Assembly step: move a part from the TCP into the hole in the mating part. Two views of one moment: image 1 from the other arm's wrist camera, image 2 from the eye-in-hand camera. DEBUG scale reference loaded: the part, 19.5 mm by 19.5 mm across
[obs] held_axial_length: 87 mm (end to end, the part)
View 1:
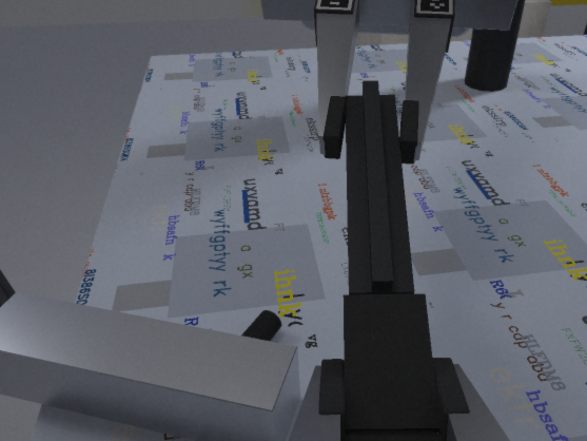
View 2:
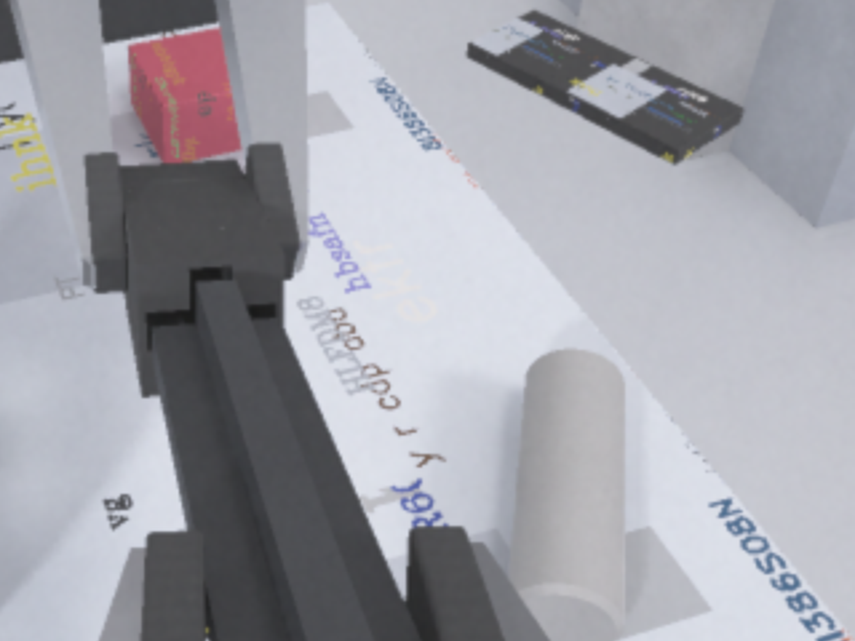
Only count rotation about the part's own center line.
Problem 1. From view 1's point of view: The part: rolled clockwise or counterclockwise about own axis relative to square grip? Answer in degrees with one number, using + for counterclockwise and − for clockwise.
0
